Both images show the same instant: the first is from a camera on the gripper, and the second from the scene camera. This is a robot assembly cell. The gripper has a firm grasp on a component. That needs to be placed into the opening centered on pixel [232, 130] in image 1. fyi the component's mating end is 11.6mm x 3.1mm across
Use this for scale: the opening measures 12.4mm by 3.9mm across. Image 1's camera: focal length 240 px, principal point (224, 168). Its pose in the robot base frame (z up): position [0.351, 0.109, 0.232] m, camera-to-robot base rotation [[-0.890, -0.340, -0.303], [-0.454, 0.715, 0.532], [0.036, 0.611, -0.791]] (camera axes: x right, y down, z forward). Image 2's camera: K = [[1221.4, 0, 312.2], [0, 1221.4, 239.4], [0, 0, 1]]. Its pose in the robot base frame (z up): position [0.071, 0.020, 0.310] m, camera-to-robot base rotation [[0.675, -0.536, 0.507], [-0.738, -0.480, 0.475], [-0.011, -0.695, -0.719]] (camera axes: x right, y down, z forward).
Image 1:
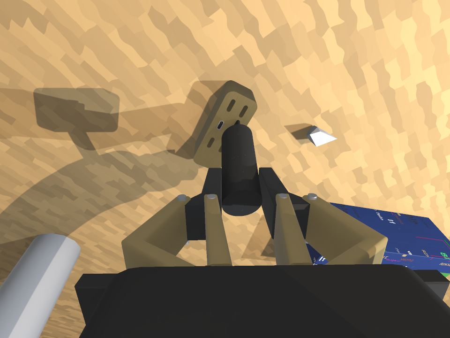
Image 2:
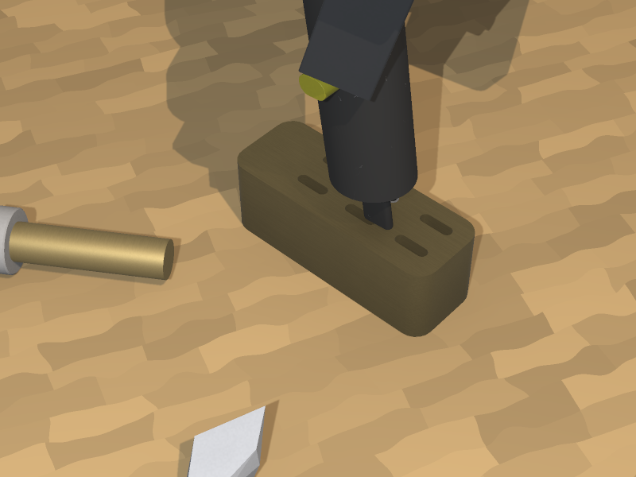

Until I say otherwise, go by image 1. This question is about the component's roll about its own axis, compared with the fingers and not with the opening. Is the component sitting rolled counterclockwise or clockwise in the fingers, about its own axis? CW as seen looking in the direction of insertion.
clockwise
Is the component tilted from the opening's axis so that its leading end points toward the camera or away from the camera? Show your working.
If it were straight, the component would be seen about 28° from end-on
It's seen about 35° from end-on
Its back end leans 35 - 28 = 7° away from the camera, so its leading end points toward the camera
Answer: toward
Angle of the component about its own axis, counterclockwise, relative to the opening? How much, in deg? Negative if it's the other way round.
-2
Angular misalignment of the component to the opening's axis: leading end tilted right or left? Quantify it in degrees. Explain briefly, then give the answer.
Leading end at (235, 124)
50 mm back along its center line: (238, 161)
If it were straight, that would be at (240, 155)
The difference has a component of 2.7 px left
At about 1.3 px/mm, that's 2.7 / 1.3 = 2.1 mm
Its back end leans asin(2.1 / 50) = 2° that way, so its leading end points right
Answer: right, 2°
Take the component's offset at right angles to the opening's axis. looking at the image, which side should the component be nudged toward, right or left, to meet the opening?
left
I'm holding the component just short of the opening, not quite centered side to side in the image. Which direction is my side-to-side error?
Rightward.
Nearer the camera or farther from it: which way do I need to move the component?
Farther from it.
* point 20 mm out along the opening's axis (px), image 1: (233, 141)
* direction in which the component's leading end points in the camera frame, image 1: [-0.01, -0.70, 0.71]
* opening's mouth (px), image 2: (360, 214)
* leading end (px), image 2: (378, 221)
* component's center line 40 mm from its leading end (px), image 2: (367, 123)
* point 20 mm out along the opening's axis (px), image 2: (361, 169)
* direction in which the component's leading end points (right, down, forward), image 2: [0.12, 0.73, 0.67]
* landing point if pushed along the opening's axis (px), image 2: (378, 224)
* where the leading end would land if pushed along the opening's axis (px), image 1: (235, 123)
